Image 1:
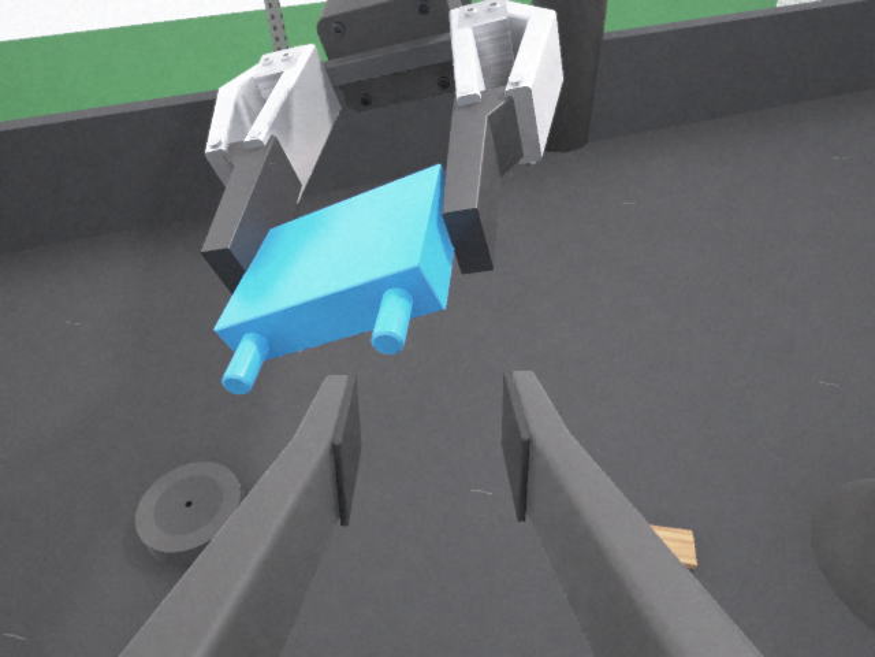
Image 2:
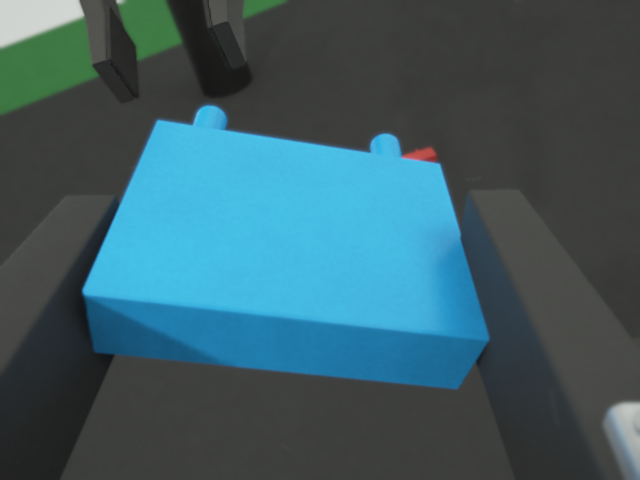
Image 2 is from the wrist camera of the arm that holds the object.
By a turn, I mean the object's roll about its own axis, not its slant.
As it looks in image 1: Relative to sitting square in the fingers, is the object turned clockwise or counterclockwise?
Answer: counterclockwise
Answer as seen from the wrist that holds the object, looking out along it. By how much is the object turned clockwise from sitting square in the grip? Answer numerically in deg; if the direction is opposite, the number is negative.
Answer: 11
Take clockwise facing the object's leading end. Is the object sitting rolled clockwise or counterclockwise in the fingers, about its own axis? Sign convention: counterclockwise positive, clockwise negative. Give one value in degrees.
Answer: 11
